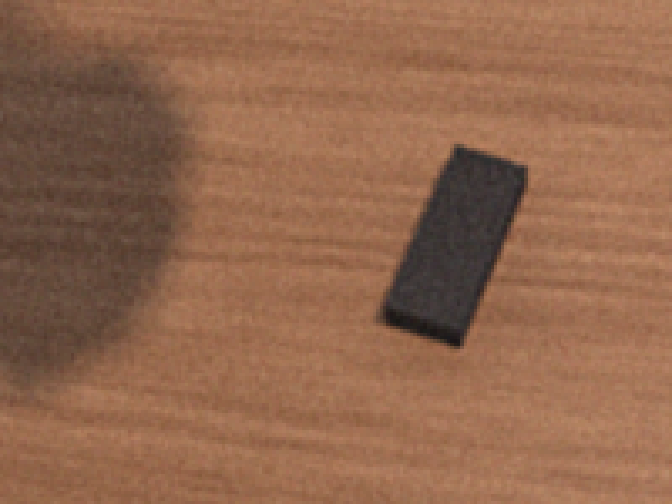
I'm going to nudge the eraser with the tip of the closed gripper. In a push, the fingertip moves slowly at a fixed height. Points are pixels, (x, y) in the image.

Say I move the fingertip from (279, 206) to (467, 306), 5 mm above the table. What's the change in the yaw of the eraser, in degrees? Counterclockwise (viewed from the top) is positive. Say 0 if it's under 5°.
33
